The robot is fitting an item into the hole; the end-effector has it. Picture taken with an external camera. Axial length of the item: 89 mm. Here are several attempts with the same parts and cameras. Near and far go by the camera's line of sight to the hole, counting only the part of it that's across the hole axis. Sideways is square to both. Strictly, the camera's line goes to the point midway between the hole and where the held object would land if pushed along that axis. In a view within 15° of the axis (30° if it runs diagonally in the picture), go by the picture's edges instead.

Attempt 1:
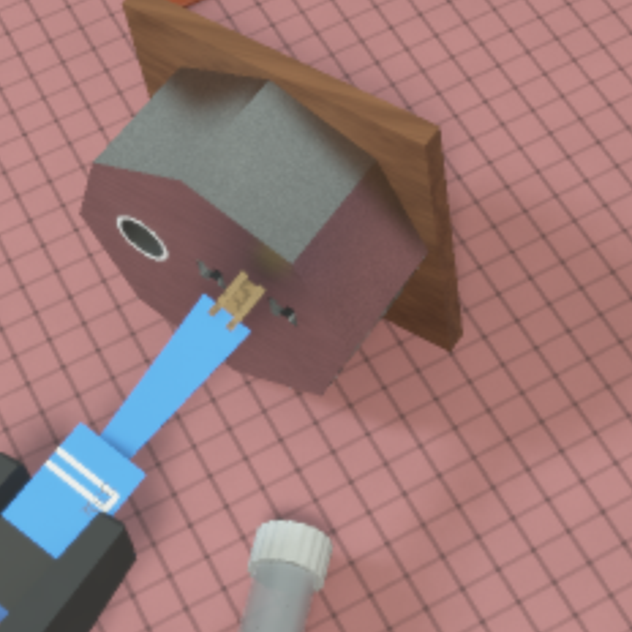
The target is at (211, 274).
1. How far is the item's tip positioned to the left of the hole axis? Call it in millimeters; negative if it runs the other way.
-8.4
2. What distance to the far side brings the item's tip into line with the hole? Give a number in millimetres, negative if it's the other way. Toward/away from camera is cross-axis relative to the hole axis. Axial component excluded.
16.2
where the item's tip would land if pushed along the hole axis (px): (257, 276)

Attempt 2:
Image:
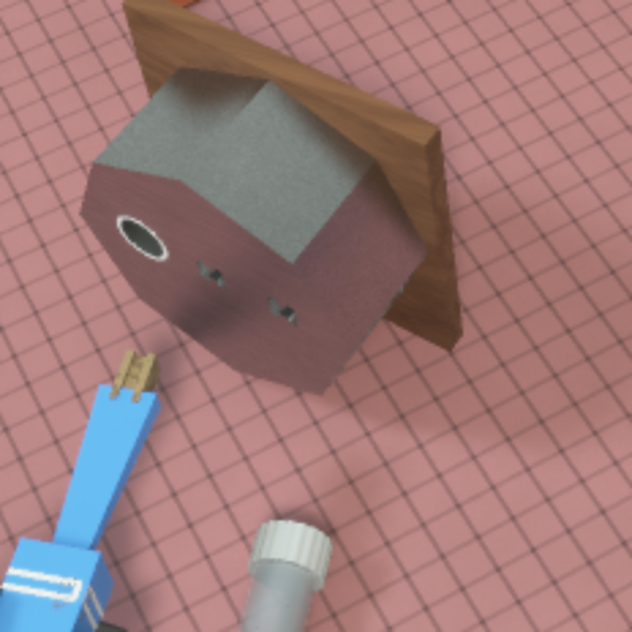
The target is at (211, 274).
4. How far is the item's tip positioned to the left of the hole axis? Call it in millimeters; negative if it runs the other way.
-0.7
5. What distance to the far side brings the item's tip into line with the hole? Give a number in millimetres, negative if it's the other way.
-1.3
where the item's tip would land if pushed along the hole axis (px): (212, 277)

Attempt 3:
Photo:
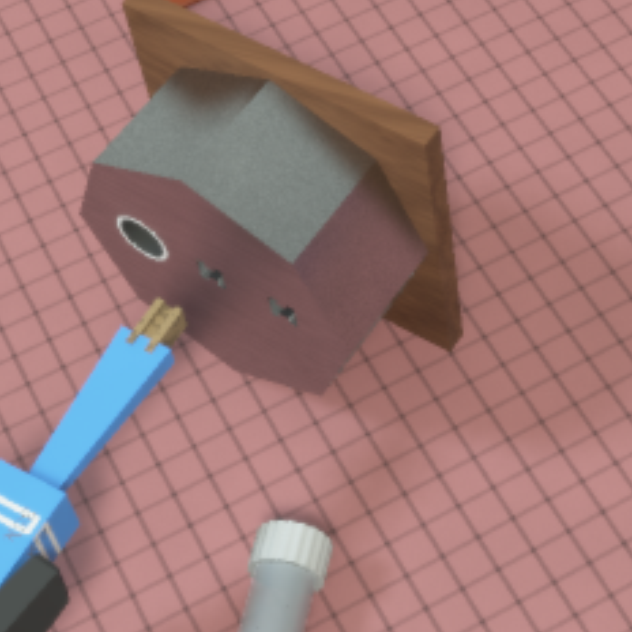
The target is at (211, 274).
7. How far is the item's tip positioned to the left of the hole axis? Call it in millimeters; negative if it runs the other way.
1.4
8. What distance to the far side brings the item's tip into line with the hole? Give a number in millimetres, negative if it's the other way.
3.3
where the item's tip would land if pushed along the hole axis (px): (210, 266)

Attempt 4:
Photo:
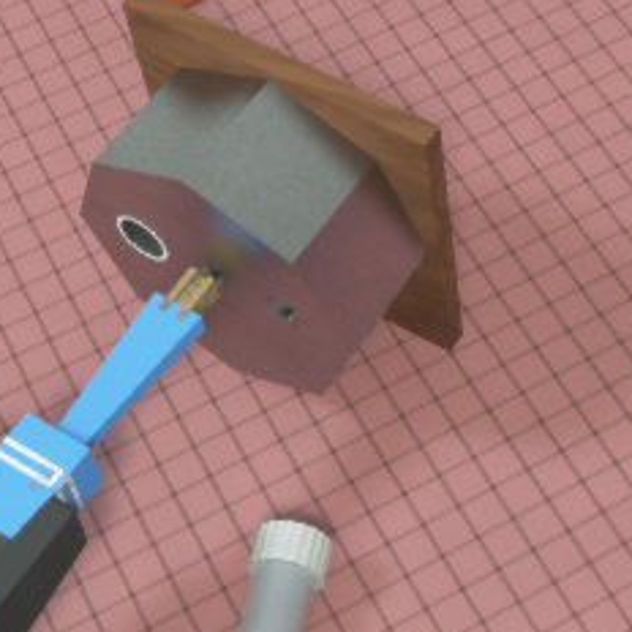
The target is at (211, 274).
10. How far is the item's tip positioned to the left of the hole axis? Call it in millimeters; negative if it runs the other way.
0.0
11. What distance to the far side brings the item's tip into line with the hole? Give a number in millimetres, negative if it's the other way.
0.0
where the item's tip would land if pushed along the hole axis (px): (211, 274)

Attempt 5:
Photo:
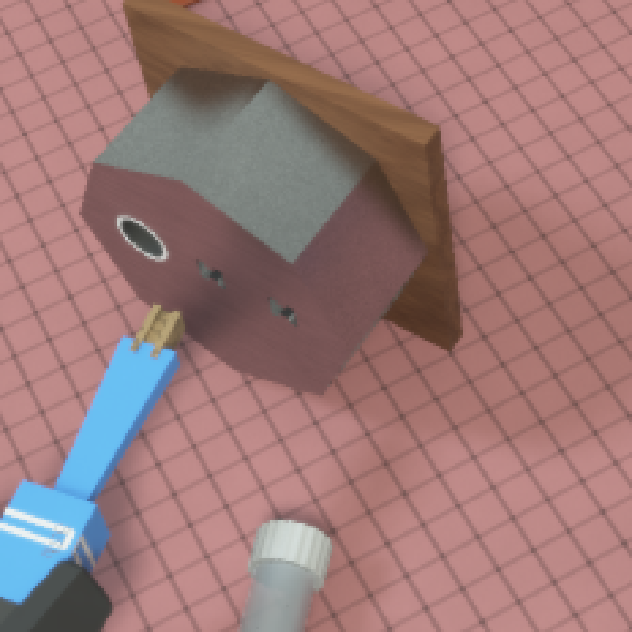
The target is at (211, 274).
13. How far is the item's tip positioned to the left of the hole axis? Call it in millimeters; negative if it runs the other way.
1.1
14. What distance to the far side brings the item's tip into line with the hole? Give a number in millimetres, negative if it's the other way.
1.9
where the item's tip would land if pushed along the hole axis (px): (209, 268)

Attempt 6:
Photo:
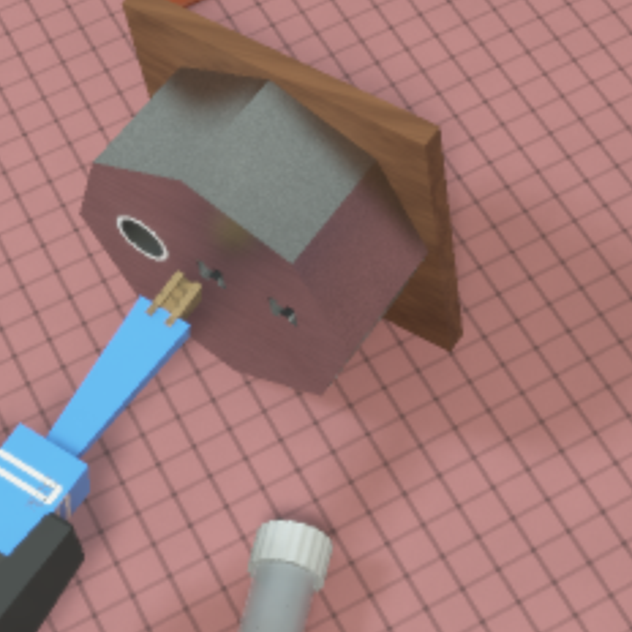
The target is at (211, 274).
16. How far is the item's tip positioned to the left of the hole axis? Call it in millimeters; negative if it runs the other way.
2.2
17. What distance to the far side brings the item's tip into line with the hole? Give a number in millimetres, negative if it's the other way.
2.8
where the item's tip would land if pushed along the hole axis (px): (206, 264)

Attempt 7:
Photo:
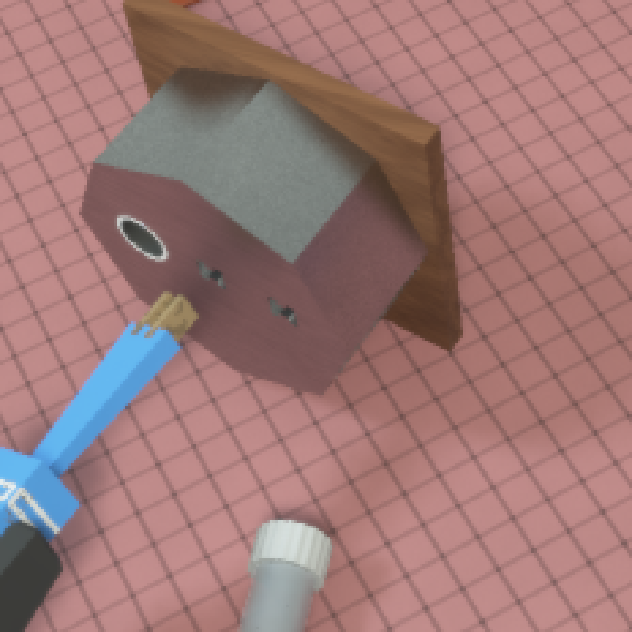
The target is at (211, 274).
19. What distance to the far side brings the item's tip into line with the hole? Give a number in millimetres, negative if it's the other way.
4.0
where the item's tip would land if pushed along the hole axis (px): (212, 266)
